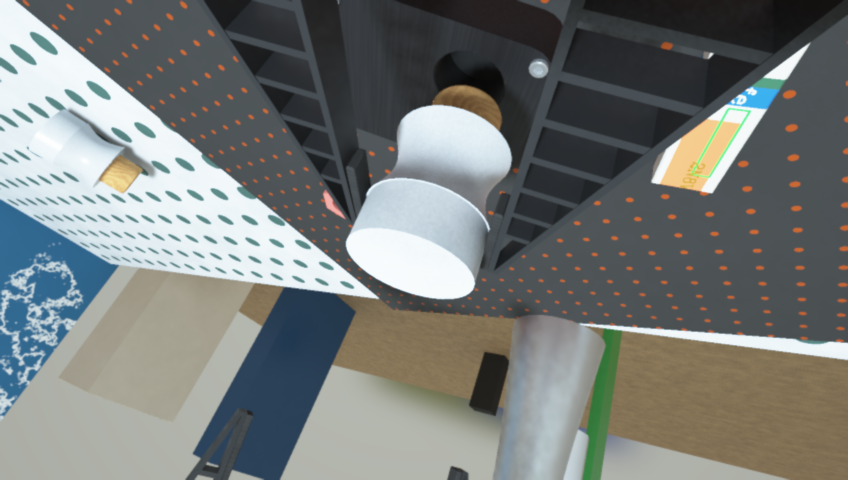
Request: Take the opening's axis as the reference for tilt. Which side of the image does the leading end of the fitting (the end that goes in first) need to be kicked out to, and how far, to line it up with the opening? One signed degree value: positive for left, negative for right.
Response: -2°
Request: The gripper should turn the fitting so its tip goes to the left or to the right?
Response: So the tip goes to the right.
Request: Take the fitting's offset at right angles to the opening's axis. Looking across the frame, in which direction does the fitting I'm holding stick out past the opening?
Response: To the right.
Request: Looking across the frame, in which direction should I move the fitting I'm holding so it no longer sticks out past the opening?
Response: To the left.
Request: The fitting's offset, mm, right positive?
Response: 3 mm
